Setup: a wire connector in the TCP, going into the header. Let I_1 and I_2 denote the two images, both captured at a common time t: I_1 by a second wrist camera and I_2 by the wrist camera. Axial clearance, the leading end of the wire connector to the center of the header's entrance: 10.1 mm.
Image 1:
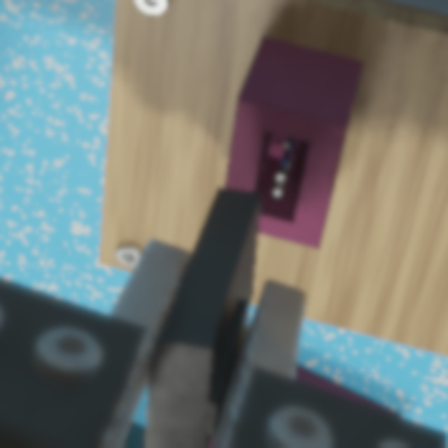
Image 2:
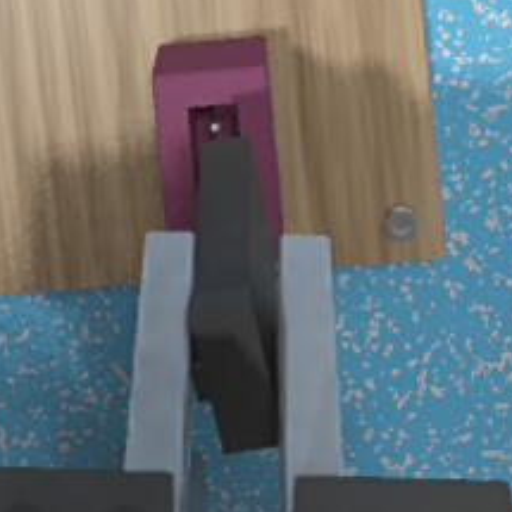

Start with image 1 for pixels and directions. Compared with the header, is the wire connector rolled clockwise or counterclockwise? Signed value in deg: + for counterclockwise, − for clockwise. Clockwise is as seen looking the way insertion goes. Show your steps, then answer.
Across its tip, its midline runs from [215, 237] to [258, 243]
Matched to the header, that would run from [215, 235] to [258, 245]
So it's rolled about 6° counterclockwise
Final answer: 6

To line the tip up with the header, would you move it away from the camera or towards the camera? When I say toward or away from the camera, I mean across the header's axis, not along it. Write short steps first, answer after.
Image 1: tip at [236, 240], header at [279, 178]
Image 2: tip at [239, 193], header at [218, 167]
Let g be the gap along the axis, d the offset away from image 1's camera, and s the offset to the right in image 1
s ≈ -2.7 mm
In image 1 it looks 8.5 mm out along the axis: 0.75 g + 0.66 d + 0.01 s = 8.5
In image 2 it looks 2.5 mm out along the axis: 0.39 g - 0.92 d + 0.06 s = 2.5
Solving: g = 10.1 mm, d = 1.4 mm
Final answer: towards

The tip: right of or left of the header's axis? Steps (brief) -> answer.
Tip at [236, 240], header at [279, 178]
Gap along the axis ≈ 10.1 mm
Pushed straight in, it lands at [257, 178]
Its miss has a component of 20.5 px left
Scale that way ≈ 7.53 px/mm
Offset = 20.5 / 7.53 = 2.7 mm
Final answer: left

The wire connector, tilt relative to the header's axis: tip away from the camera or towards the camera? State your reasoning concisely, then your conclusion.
If it were straight, the wire connector would be seen about 52° from end-on
It's seen about 39° from end-on
Its tail end leans 52 - 39 = 13° towards the camera, so its tip points away from the camera
Final answer: away

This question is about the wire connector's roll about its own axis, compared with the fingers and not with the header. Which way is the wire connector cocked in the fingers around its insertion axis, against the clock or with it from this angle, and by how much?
Against the clock, 12°

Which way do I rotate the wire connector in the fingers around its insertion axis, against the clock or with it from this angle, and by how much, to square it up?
With the clock, 12°

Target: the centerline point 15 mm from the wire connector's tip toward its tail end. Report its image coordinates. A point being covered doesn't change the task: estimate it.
[206, 328]

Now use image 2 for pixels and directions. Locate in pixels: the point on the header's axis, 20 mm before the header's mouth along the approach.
[212, 245]

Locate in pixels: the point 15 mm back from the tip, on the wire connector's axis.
[237, 288]

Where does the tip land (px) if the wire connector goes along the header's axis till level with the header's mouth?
[239, 157]

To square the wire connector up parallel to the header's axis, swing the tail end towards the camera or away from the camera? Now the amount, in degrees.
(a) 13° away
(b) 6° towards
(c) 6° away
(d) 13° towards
d

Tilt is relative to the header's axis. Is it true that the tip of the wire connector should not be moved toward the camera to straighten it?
Yes
